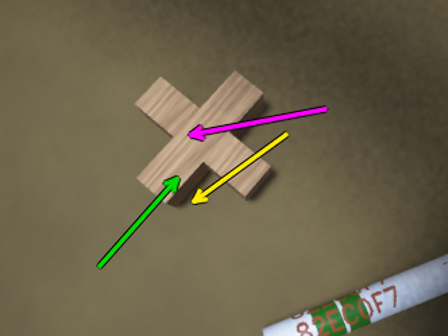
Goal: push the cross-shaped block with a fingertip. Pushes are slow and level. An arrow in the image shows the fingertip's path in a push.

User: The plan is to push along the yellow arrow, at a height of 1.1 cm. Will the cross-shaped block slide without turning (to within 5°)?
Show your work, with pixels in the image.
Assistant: The push goes from (286, 134) to (194, 201).
In the image, it goes mostly left.
The center of mass is at (204, 140).
The push's line passes below the center of mass.
Pushing left, below the center of mass, turns it clockwise.
Answer: No
